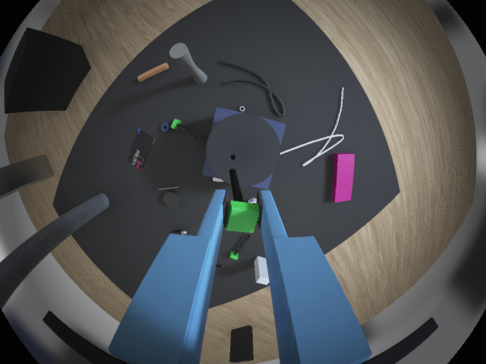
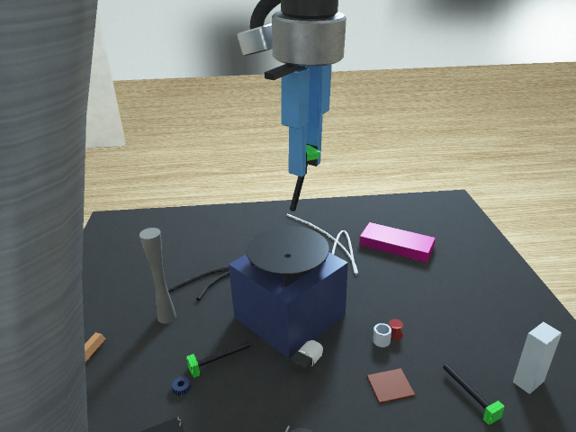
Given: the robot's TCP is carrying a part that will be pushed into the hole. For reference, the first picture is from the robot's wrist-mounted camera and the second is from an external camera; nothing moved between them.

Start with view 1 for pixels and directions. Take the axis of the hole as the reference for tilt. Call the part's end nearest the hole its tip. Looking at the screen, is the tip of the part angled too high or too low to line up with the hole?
Too high
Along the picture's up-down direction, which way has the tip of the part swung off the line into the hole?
Upward
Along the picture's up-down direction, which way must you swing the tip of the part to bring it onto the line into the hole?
Downward
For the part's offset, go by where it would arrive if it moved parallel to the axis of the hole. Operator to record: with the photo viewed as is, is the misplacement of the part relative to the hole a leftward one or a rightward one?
Rightward
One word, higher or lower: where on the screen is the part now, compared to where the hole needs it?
lower
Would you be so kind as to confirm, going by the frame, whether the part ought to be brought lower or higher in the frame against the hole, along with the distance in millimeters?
Higher, 5.8 mm
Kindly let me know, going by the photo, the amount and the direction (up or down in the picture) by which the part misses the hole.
Down, 5.8 mm
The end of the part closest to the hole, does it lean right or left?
It leans left.
